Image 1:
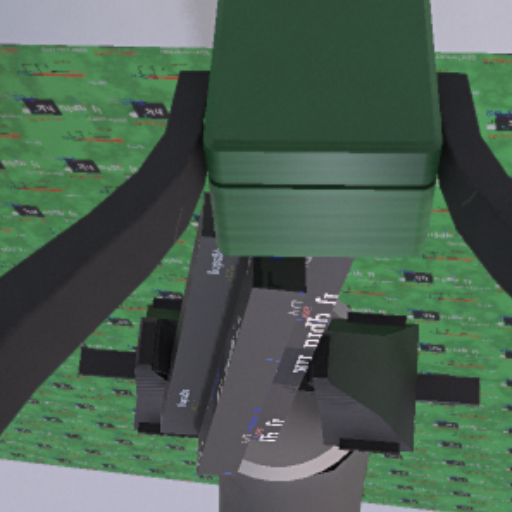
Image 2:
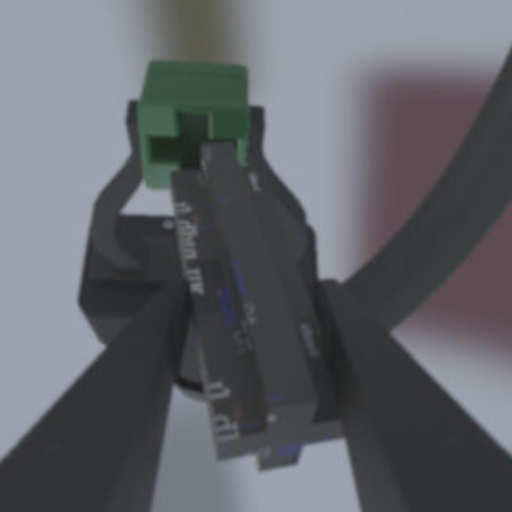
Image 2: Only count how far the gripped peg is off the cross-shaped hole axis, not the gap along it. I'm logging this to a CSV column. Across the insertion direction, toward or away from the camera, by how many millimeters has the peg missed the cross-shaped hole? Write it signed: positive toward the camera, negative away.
-0.9
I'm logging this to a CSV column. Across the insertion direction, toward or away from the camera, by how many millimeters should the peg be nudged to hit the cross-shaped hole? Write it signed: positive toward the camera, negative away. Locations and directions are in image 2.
0.9
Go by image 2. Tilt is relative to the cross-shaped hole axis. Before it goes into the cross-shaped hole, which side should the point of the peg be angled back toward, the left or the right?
It should be angled back toward the right.
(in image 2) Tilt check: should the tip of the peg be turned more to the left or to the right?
right
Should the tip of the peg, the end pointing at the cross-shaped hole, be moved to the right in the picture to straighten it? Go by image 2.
Yes
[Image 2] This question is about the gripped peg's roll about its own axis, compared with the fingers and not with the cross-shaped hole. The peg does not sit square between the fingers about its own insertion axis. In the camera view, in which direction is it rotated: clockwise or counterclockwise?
Clockwise
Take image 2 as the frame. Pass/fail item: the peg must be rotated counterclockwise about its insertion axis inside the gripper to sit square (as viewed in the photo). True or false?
True
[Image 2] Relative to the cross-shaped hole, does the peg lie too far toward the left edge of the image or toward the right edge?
It lies too far toward the right edge.
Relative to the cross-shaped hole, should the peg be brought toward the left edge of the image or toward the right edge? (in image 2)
It should be brought toward the left edge.
